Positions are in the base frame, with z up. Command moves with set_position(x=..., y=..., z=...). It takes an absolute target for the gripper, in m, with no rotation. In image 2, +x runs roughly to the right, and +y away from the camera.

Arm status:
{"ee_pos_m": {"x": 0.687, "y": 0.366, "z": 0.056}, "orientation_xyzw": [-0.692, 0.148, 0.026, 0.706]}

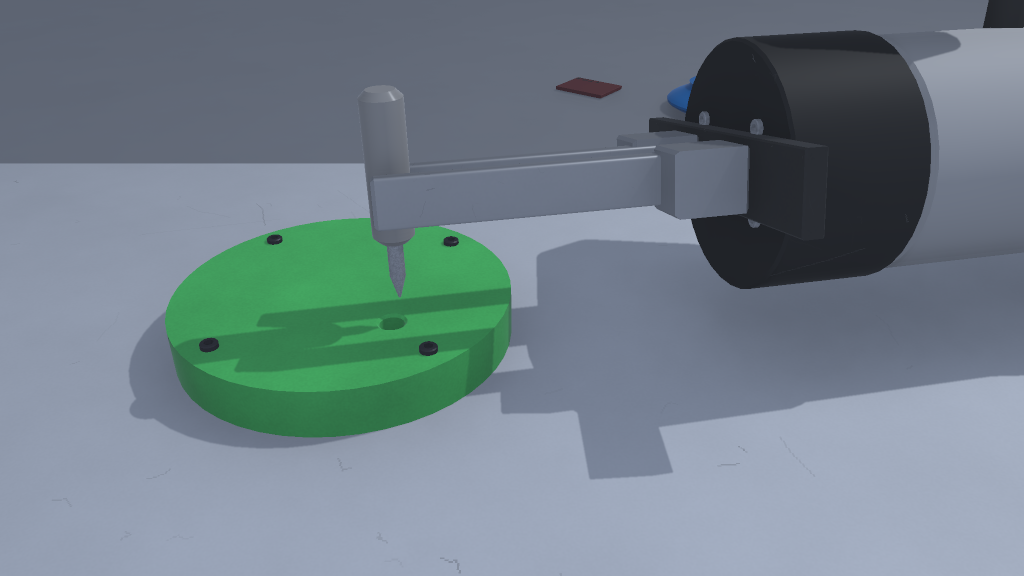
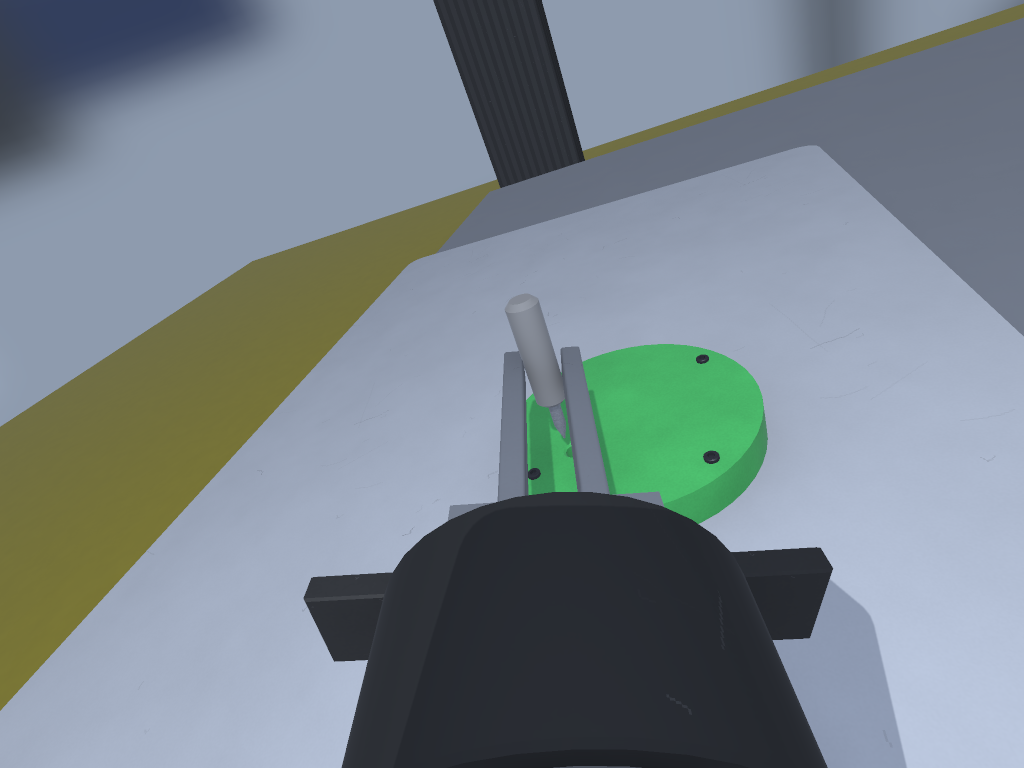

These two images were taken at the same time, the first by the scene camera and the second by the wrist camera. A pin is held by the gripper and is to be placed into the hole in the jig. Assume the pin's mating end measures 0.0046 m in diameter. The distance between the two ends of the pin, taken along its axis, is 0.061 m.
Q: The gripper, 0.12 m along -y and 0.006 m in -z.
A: set_position(x=0.687, y=0.246, z=0.050)
